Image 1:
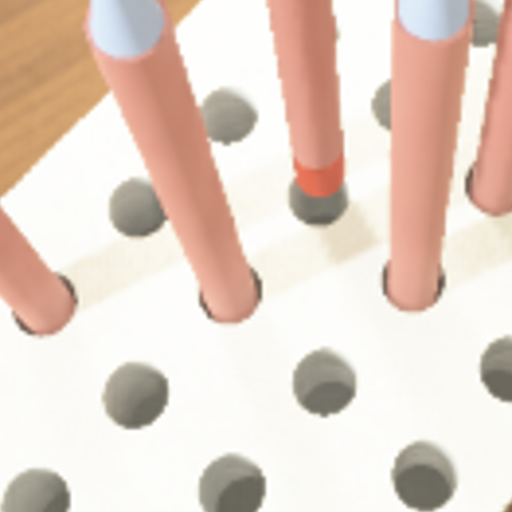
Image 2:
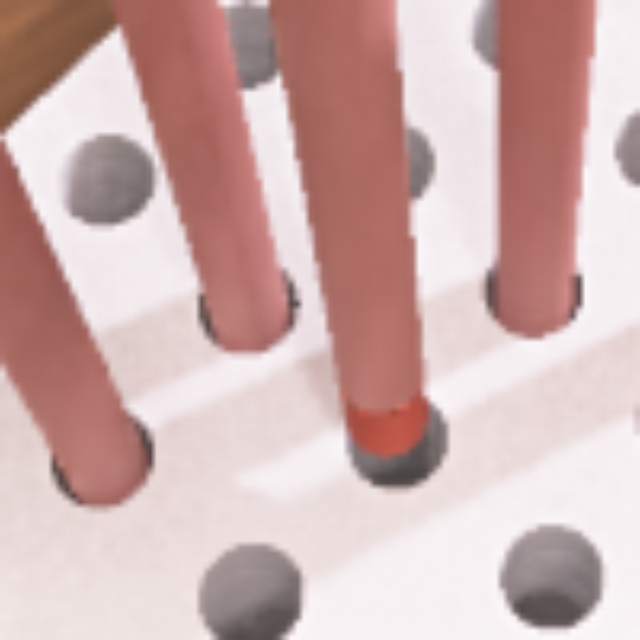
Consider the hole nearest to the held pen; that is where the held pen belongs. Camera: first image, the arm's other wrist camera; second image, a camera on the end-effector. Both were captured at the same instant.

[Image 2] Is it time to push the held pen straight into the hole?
Yes. It's lined up and straight, so push it straight in.
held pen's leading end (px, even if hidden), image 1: (320, 173)
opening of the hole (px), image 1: (318, 195)
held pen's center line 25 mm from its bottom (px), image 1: (313, 118)
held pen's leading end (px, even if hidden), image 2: (386, 417)
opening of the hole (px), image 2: (396, 438)
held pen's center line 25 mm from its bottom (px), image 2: (375, 331)
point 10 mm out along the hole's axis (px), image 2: (393, 408)
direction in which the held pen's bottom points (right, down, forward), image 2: [-0.03, 0.46, 0.89]
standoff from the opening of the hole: 9.1 mm
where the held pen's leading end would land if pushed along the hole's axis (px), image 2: (390, 445)
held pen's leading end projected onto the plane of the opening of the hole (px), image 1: (322, 191)
